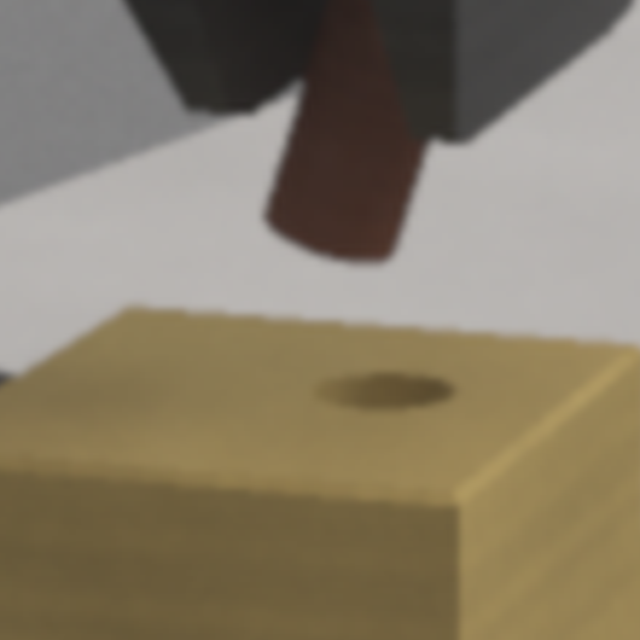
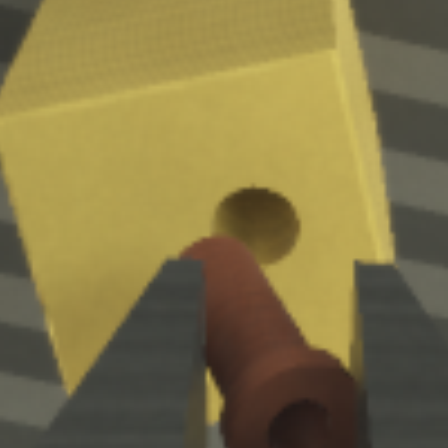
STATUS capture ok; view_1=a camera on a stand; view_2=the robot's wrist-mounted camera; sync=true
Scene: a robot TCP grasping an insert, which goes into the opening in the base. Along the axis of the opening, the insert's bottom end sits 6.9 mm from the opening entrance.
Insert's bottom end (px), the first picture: [329, 232]
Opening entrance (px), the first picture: [384, 391]
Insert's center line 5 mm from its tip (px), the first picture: [360, 132]
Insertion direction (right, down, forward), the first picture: [-0.01, 0.97, 0.23]
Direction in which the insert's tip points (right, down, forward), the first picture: [-0.31, 0.88, 0.36]
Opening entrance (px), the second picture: [255, 227]
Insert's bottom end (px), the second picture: [212, 276]
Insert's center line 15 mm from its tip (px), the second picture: [283, 401]
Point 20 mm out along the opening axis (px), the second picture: [247, 391]
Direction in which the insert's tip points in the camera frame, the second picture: [-0.31, -0.24, 0.92]
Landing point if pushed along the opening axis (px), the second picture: [217, 227]
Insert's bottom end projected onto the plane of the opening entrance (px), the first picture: [331, 383]
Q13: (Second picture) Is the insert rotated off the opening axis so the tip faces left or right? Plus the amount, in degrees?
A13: Left, 19 degrees
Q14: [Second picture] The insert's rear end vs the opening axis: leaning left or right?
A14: Right
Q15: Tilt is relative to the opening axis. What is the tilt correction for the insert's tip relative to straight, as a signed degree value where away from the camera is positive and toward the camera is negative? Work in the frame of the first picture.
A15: -10°
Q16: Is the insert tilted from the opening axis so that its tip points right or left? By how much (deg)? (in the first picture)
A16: Left, 16 degrees
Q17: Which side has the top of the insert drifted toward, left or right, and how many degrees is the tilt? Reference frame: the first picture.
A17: Right, 16°
